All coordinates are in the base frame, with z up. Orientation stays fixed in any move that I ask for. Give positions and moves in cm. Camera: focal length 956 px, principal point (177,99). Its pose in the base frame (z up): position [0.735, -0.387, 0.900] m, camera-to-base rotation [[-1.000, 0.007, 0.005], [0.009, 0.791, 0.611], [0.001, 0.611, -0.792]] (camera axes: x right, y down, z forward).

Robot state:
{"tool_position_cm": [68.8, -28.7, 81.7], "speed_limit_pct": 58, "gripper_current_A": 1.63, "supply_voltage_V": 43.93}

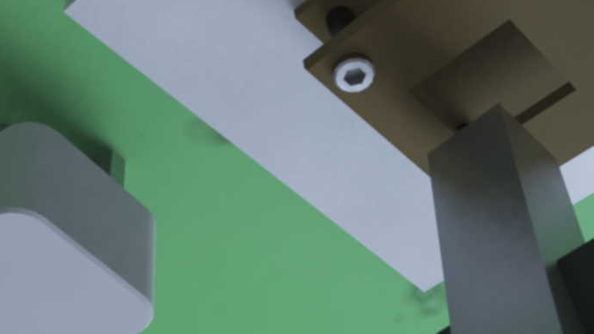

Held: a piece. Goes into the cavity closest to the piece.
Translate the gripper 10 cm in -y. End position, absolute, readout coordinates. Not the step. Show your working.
Now at [68.8, -28.7, 81.7]
Move by [0.0, -10.0, 0.0]
x: 68.8 + 0.0 = 68.8
y: -28.7 - 10.0 = -38.7
z: 81.7 + 0.0 = 81.7
=> [68.8, -38.7, 81.7]

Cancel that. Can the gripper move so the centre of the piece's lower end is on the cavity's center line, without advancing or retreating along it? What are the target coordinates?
[68.8, -29.5, 81.7]
